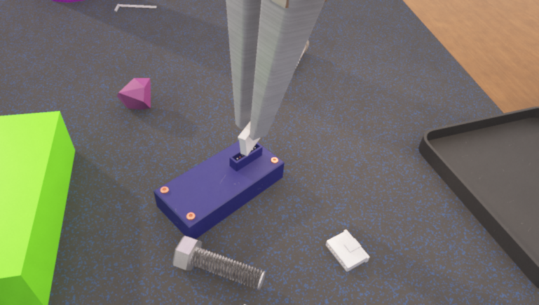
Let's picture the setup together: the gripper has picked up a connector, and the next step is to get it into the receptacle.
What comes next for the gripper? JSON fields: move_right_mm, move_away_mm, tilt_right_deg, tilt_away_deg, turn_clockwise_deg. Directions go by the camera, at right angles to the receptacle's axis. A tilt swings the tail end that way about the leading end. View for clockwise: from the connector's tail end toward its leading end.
{"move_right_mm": -3.9, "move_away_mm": 4.1, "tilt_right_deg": 5, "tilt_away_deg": 5, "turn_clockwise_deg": 18}

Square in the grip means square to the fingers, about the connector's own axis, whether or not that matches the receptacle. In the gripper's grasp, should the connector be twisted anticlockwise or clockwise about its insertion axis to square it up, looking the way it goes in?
Clockwise

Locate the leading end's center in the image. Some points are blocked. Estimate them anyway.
(252, 144)

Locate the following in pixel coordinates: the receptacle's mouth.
(246, 151)

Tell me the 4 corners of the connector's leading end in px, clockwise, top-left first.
(256, 132), (262, 134), (247, 156), (240, 153)

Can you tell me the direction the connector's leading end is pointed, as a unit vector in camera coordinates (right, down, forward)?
[0.02, 0.66, 0.75]

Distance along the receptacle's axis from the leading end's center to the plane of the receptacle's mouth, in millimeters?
12 mm

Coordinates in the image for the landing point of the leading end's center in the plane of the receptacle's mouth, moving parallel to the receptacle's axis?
(251, 155)
